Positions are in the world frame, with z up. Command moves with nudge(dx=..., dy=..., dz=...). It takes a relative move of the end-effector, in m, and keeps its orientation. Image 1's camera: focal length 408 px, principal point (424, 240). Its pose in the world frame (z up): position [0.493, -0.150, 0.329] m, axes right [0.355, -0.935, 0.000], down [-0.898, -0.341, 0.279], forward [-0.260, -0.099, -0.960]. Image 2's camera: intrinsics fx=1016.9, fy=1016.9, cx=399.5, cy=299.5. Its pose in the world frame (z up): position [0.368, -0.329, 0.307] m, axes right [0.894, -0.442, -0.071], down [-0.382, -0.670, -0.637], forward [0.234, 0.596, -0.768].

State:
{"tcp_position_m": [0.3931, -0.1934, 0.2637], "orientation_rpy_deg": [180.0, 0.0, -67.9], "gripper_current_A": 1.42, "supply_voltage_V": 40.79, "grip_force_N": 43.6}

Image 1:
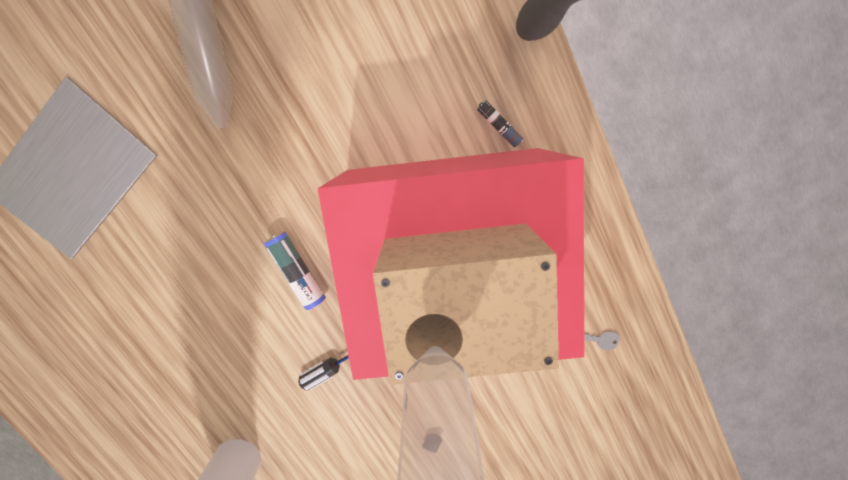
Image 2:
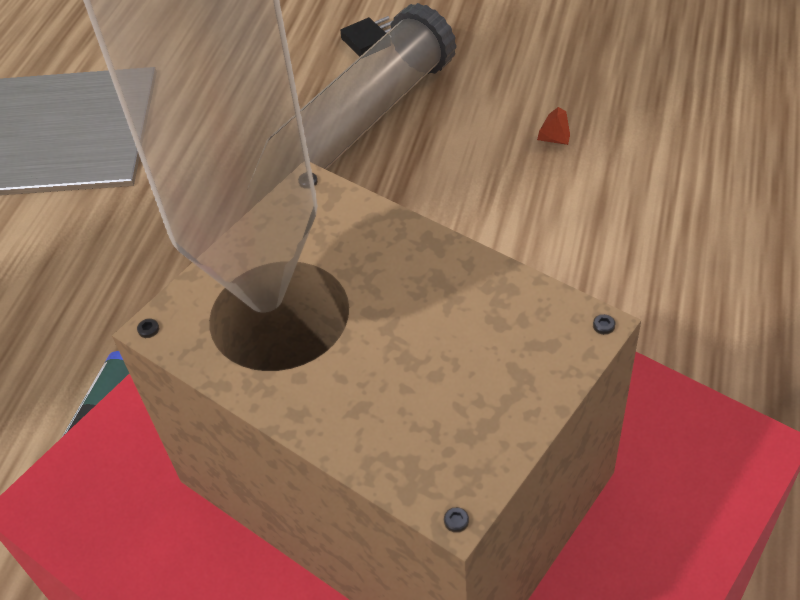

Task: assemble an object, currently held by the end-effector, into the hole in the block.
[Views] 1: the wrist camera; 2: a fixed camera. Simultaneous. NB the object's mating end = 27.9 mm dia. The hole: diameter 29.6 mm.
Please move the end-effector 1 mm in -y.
nudge(dx=0.0000, dy=-0.0010, dz=0.0000)
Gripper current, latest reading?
1.42 A
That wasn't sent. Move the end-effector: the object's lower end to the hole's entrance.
nudge(dx=0.0022, dy=0.0013, dz=-0.0075)
